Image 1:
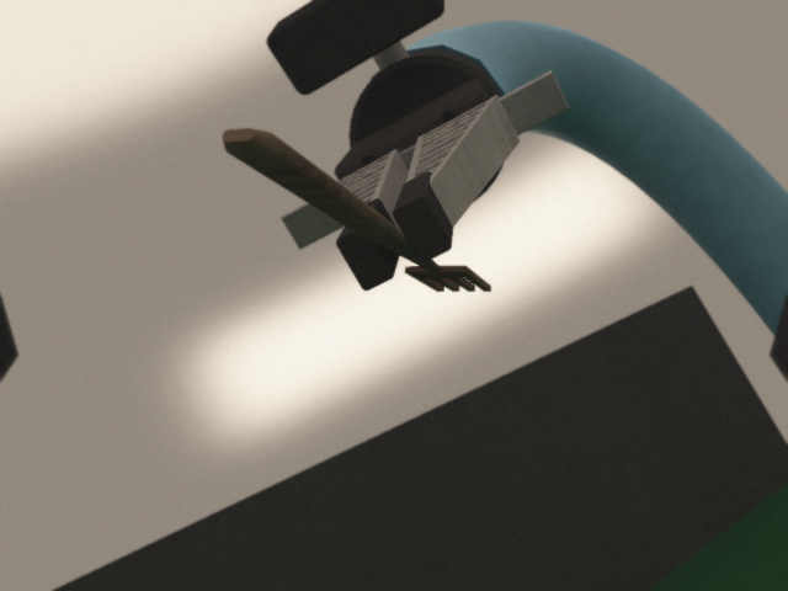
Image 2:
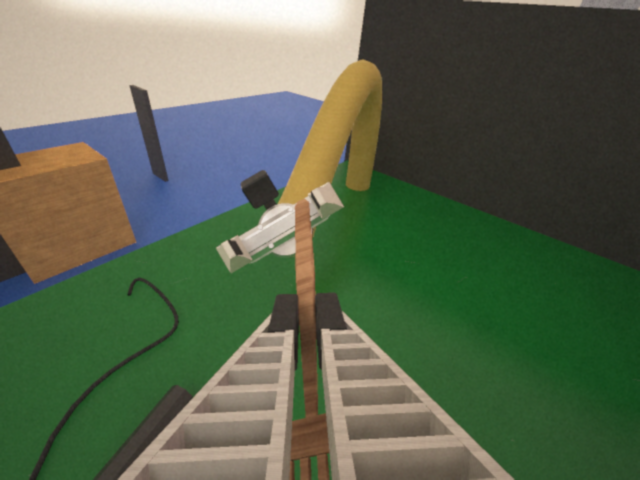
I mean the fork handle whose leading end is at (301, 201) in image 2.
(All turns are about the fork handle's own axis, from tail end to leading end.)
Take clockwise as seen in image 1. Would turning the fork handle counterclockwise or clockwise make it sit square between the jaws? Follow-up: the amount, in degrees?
25° counterclockwise
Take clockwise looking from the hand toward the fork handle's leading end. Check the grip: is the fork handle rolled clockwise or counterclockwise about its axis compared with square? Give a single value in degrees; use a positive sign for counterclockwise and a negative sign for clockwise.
25
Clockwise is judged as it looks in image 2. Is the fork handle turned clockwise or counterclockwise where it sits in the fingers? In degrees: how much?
25° counterclockwise
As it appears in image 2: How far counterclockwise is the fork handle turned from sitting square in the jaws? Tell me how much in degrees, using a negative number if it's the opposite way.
25
